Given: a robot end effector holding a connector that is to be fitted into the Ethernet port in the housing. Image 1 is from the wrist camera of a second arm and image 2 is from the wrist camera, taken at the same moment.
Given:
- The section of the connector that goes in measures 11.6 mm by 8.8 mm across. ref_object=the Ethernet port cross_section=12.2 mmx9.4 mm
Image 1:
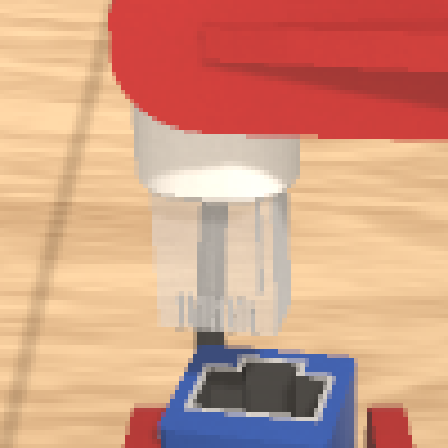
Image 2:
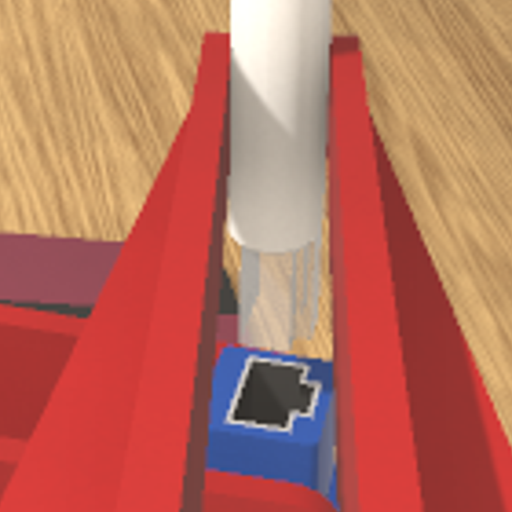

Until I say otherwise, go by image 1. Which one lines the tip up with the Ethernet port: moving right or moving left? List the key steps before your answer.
Tip at [226, 316], Ethernet port at [260, 392]
Gap along the axis ≈ 8.5 mm
Pushed straight in, it lands at [229, 390]
Its miss has a component of 30.4 px left
Scale that way ≈ 10.08 px/mm
Offset = 30.4 / 10.08 = 3.0 mm
So: right
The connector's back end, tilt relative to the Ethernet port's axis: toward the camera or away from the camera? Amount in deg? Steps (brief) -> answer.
If it were straight, the connector would be seen about 60° from end-on
It's seen about 60° from end-on
Its back end leans 60 - 60 = 0°
So: 0 deg
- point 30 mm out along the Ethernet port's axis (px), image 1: [249, 114]
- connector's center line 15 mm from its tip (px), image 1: [218, 177]
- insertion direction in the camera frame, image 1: [0.03, 0.90, 0.43]
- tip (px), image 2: [273, 323]
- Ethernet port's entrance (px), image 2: [268, 393]
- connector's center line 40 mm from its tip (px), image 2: [281, 44]
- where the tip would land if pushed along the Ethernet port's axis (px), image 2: [272, 378]
